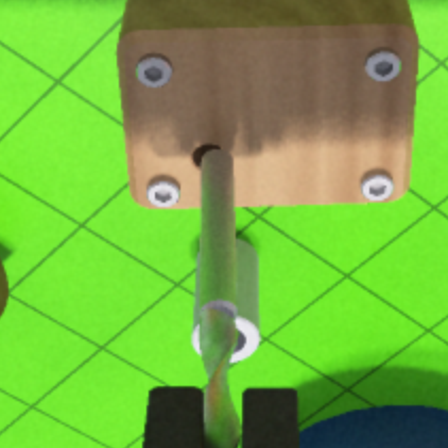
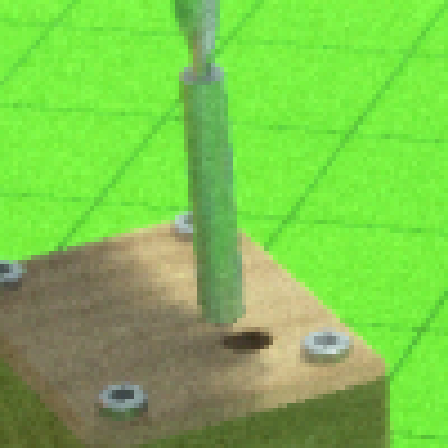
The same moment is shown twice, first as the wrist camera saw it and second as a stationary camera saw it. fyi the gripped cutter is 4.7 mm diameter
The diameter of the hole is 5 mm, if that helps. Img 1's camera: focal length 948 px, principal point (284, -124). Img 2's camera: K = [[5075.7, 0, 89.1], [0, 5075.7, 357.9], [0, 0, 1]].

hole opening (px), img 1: (208, 158)
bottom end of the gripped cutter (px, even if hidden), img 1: (217, 159)
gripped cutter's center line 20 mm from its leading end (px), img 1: (218, 269)
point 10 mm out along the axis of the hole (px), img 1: (205, 208)
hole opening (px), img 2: (247, 339)
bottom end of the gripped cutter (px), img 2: (222, 317)
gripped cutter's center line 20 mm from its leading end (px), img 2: (207, 136)
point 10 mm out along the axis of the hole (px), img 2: (241, 251)
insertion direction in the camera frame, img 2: [0.08, 0.89, 0.46]
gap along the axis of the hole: 2 mm
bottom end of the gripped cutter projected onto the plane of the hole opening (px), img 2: (224, 338)
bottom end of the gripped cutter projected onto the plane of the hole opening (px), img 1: (217, 147)

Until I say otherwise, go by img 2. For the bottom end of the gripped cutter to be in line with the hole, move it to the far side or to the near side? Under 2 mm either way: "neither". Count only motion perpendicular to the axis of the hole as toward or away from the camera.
neither

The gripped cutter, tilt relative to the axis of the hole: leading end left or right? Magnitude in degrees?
1 deg right

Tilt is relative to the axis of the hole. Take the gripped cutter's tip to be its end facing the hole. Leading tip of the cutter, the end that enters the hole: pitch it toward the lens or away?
Away

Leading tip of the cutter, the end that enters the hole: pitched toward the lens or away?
Toward the lens

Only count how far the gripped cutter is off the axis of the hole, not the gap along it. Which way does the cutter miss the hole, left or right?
left
